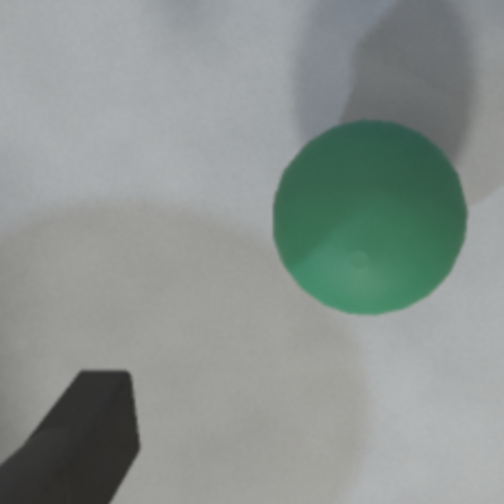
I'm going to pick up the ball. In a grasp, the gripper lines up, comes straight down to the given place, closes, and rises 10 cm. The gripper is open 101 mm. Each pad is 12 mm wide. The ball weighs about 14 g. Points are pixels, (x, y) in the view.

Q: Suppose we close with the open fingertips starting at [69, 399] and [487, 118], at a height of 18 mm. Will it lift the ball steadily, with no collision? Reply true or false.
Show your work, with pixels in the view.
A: Way in: clear.
The fingers overlap it by 18 mm from their tips.
Width at the pads: 35 mm
Once gripped, the pads press on it head-on.
Weight: about 14 g
Center of mass: [370, 216], 3 mm horizontally from the middle of where it's gripped
The pads can hold that.
Answer: true
